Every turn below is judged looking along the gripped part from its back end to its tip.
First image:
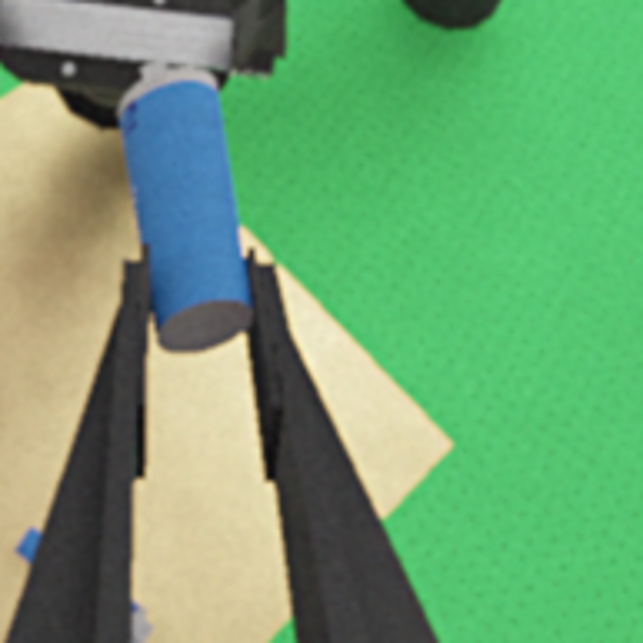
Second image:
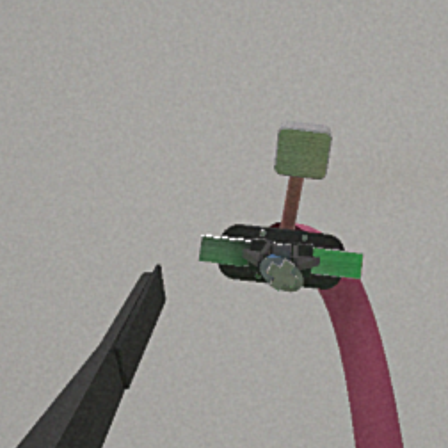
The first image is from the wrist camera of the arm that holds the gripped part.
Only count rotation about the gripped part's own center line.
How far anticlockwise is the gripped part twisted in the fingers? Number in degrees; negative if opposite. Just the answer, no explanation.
25
